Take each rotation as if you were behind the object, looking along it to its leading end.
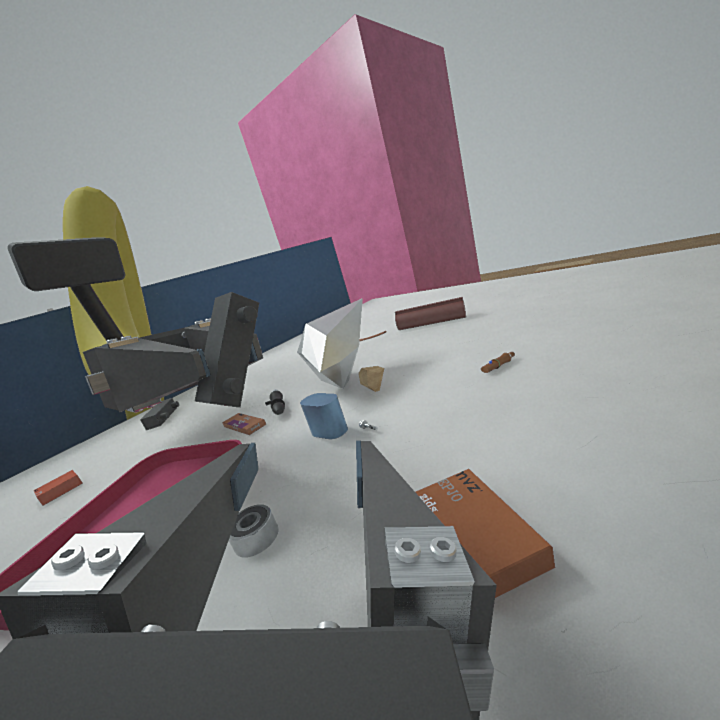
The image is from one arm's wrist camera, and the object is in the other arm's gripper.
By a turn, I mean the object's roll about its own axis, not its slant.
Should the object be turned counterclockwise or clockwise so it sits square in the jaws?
Clockwise
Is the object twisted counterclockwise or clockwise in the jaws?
Counterclockwise
